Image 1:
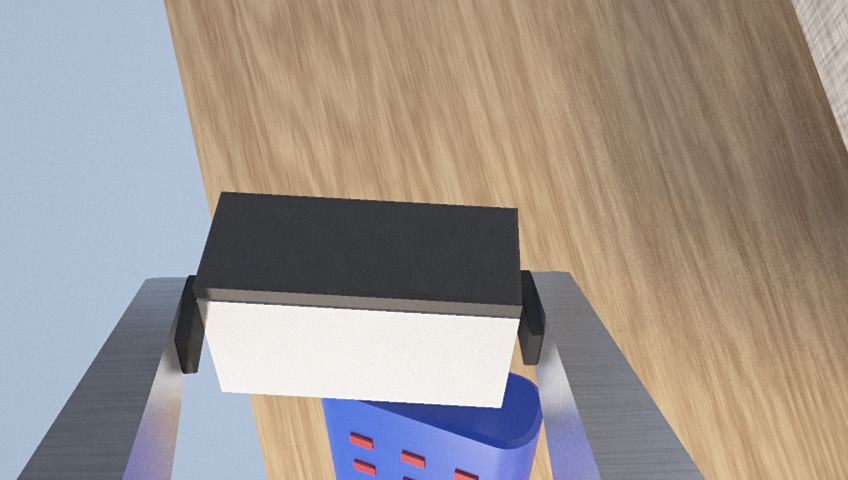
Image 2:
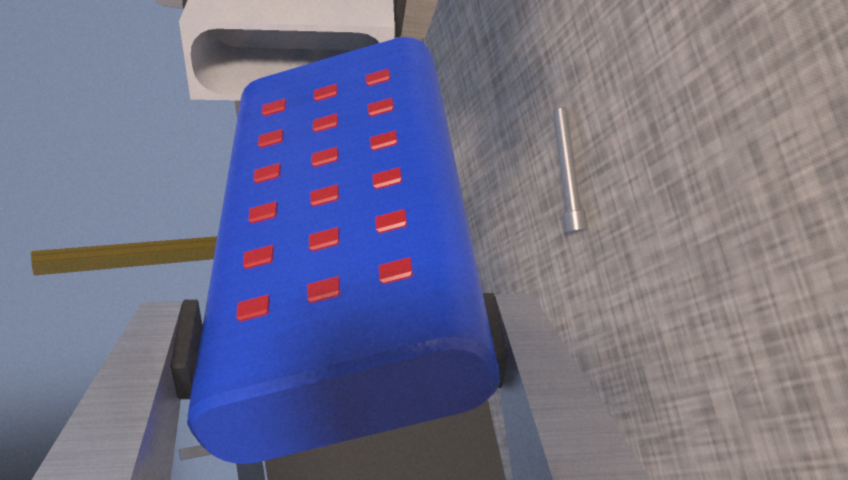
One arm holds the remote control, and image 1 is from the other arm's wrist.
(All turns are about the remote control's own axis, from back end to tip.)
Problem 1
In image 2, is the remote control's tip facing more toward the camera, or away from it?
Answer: away
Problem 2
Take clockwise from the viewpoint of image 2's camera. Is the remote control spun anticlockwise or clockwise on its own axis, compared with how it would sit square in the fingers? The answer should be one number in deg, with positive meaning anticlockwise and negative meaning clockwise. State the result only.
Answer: 18
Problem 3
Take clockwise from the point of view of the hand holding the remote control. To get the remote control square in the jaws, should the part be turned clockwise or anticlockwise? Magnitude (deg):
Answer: clockwise, 18°
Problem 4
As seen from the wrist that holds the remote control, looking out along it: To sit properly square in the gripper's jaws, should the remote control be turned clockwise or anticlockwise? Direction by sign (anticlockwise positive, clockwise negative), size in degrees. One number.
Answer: -18
